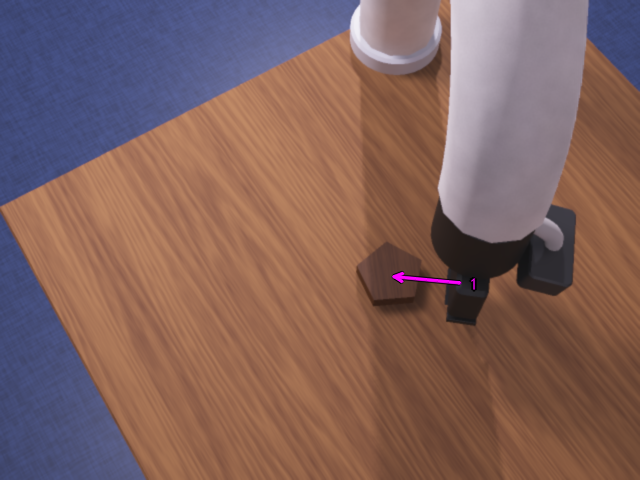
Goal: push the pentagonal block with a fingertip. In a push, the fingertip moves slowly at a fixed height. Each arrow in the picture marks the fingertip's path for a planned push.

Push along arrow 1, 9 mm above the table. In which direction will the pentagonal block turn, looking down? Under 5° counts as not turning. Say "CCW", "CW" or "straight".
straight
